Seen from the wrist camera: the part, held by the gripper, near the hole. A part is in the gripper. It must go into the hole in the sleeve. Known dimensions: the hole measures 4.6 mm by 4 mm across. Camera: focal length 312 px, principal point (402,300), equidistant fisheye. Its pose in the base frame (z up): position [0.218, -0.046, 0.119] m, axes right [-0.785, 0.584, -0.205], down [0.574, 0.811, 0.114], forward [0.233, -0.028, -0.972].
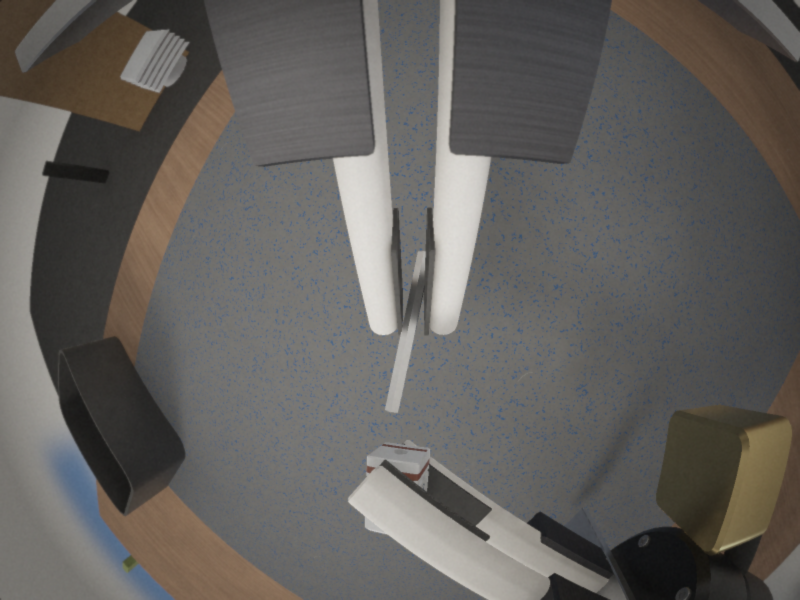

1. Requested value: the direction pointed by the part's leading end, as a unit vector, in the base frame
[0.69, 0.67, 0.26]

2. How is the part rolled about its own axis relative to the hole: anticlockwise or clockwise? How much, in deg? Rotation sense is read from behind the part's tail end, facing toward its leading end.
Can't tell exactly from this view: somewhere between 14° clockwise and 17° anticlockwise. A closer look or another angle would help.

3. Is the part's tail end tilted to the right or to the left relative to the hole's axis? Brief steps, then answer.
Leading end at (391,411)
30 mm back along its center line: (414,304)
If it were straight, that would be at (398,303)
The difference has a component of 16.2 px to the right
At about 3.63 px/mm, that's 16.2 / 3.63 = 4.5 mm
Its tail end leans asin(4.5 / 30) = 9° that way, so its leading end points to the left
=> Right

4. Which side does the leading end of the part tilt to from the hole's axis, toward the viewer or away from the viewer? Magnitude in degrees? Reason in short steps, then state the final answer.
Leading end at (391,411)
30 mm back along its center line: (414,304)
If it were straight, that would be at (398,303)
The difference has a component of 0.7 px toward the viewer
At about 0.53 px/mm, that's 0.7 / 0.53 = 1.3 mm
Its tail end leans asin(1.3 / 30) = 2° that way, so its leading end points away from the viewer
=> Away, 2°

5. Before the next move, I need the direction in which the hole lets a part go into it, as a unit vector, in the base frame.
[0.57, 0.77, 0.28]

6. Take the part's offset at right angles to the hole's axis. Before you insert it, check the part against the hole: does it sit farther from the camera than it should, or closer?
Farther

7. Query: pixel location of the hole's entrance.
(400,451)

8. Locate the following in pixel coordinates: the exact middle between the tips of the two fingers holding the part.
(413,315)

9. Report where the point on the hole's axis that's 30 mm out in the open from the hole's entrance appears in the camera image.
(406,342)

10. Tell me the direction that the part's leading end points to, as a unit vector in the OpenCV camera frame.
[-0.20, 0.97, -0.12]

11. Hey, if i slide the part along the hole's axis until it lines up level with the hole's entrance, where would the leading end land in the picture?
(389,447)

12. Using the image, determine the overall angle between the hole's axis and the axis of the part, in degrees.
9°
